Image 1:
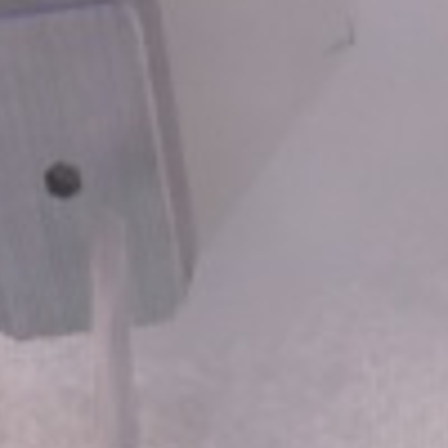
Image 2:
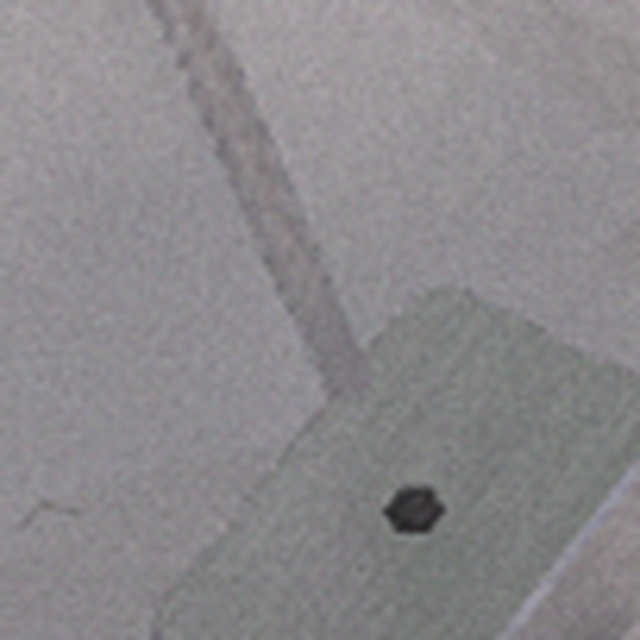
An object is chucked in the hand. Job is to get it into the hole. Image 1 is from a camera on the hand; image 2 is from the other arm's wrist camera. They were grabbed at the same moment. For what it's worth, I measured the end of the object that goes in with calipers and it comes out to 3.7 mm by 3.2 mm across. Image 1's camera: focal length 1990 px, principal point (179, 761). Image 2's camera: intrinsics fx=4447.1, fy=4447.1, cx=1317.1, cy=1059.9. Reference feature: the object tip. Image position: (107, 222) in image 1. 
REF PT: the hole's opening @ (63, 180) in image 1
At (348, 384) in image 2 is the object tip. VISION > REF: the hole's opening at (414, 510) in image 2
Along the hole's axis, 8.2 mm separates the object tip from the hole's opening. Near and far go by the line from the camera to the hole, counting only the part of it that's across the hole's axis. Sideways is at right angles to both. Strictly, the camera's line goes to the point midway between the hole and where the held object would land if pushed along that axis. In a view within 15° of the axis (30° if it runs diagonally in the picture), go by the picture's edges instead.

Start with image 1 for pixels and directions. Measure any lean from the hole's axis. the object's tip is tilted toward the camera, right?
no

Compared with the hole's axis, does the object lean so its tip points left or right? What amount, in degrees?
7 degrees left

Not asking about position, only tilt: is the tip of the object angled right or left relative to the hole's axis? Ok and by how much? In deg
7 degrees left

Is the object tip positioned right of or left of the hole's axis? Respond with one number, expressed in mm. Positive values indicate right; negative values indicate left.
6

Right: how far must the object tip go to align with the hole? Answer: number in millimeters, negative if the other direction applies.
-6

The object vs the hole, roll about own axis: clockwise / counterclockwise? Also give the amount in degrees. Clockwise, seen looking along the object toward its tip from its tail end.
Unclear from this view: probably between 11 degrees clockwise and 19 degrees counterclockwise. I'd look again from closer, or from another side.
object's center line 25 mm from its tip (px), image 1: (111, 314)
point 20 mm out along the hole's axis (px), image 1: (33, 249)
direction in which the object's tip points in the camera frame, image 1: [-0.04, -0.57, 0.82]
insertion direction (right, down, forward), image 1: [0.10, -0.58, 0.81]
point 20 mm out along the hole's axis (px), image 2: (366, 339)
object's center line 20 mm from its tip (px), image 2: (261, 185)
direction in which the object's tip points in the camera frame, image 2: [0.10, 0.52, 0.85]
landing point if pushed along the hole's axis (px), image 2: (368, 453)
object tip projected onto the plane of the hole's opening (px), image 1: (116, 195)

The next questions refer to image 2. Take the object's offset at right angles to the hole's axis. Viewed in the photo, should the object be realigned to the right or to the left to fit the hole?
Right

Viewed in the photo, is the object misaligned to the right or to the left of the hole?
Left

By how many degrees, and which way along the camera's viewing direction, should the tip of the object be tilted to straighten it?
6° away from the camera

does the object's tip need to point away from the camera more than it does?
yes
